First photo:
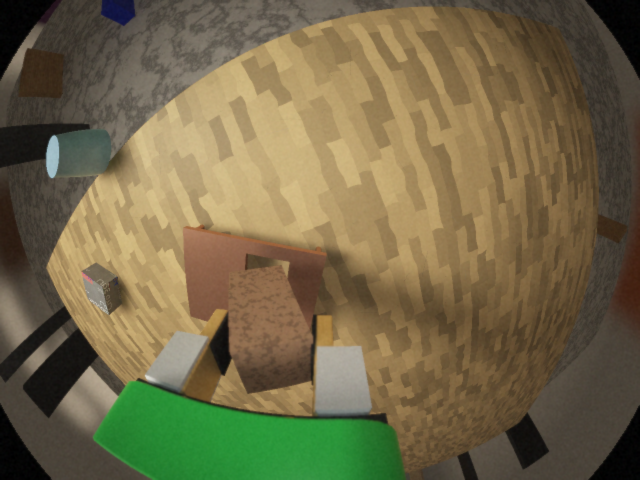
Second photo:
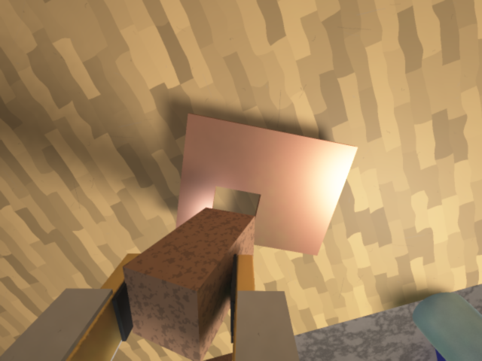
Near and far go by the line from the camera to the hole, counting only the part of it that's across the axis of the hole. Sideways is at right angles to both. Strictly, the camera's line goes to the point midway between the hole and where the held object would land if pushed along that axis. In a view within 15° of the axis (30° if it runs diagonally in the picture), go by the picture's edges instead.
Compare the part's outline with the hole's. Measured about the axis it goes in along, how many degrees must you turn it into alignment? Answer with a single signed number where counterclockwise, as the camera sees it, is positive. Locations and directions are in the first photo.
-11 degrees

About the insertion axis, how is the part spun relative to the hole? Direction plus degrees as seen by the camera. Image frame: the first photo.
CCW 11°

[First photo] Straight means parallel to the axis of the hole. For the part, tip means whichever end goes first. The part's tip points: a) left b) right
a

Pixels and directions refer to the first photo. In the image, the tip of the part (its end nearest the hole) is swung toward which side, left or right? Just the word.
left

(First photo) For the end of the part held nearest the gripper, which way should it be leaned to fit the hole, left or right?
left

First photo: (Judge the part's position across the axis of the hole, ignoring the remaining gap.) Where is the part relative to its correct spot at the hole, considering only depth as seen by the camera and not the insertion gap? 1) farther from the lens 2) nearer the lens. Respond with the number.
2
